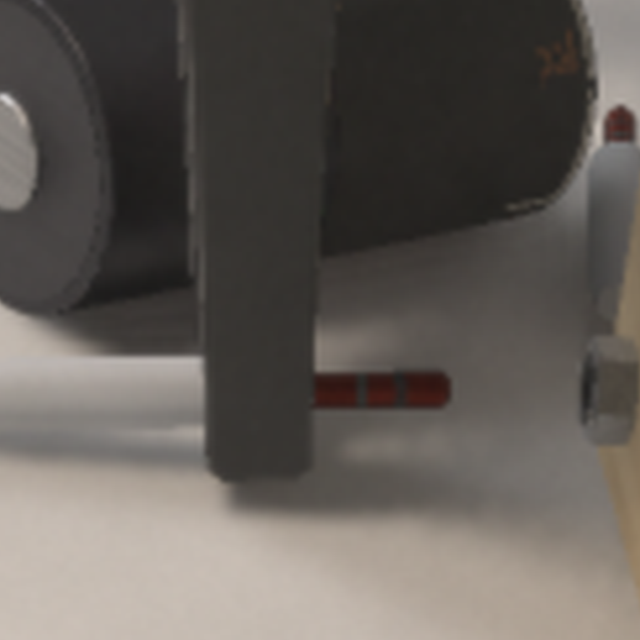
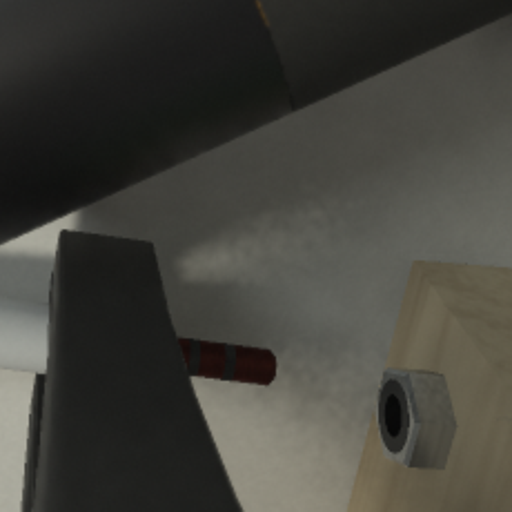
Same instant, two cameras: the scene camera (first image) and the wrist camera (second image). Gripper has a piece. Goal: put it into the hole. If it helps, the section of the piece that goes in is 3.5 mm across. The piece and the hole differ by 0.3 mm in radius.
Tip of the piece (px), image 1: (449, 389)
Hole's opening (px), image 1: (586, 389)
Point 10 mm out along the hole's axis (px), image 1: (479, 380)
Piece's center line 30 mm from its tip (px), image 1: (125, 393)
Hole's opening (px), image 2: (393, 415)
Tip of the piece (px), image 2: (273, 368)
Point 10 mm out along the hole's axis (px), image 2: (296, 409)
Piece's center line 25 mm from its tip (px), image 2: (22, 335)
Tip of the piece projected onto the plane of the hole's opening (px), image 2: (390, 376)
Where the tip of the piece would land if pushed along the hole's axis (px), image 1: (579, 399)
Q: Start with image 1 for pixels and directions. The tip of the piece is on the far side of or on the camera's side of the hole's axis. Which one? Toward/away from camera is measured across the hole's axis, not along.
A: Far side
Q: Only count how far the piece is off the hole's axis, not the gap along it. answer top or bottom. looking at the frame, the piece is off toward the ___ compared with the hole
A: bottom
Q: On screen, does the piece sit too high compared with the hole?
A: No
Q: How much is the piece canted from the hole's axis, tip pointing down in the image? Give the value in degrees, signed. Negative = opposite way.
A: -5
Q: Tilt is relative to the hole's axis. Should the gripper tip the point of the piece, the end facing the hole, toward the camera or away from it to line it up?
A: Away from it
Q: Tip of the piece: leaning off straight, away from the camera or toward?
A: Toward
